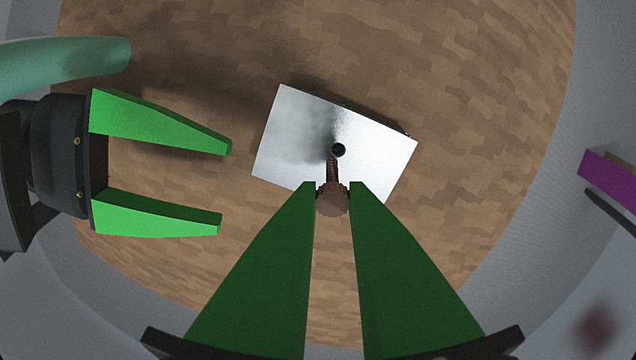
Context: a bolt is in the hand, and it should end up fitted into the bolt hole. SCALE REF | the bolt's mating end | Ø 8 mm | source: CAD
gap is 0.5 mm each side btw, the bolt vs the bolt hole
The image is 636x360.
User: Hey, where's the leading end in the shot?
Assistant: [331, 162]
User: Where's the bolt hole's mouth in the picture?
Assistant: [338, 150]
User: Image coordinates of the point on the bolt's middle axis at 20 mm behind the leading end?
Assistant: [332, 179]
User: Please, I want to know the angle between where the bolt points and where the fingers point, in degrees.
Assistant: 10
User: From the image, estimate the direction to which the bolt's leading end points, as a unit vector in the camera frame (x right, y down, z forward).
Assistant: [0.04, -0.56, 0.83]
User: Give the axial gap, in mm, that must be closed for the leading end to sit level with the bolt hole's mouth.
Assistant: 6 mm
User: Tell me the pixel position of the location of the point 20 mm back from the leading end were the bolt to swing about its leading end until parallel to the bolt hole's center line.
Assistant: [332, 173]
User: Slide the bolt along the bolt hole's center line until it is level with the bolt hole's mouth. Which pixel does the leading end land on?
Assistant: [331, 159]
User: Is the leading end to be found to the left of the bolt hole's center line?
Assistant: yes
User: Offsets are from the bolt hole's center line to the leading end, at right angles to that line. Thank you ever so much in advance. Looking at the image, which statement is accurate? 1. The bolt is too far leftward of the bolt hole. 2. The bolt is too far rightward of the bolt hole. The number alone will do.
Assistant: 1
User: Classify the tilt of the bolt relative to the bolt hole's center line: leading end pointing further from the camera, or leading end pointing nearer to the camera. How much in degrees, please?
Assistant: 10 degrees nearer
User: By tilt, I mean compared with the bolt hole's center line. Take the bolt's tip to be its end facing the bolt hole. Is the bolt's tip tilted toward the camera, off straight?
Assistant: Yes.
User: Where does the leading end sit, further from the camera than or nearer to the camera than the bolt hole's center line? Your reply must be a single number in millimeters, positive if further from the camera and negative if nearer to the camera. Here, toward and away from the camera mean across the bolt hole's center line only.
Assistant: 6
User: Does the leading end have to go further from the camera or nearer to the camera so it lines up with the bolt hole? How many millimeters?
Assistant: 6 mm nearer
